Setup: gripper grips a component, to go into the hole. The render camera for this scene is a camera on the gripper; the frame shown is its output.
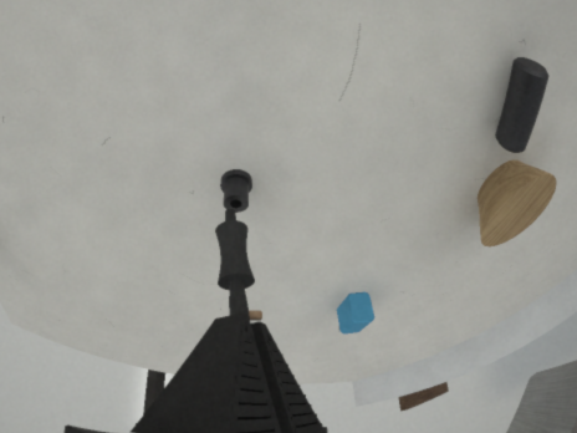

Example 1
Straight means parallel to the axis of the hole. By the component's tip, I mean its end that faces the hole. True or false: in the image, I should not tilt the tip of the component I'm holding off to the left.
True
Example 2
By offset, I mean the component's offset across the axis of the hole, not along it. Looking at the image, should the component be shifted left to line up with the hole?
No
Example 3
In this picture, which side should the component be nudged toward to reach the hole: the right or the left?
It should be nudged toward the right.
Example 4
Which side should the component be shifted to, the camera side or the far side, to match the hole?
The camera side, 2.5 mm.
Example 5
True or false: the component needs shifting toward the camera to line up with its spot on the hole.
True
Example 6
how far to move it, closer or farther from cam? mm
closer, 2.5 mm
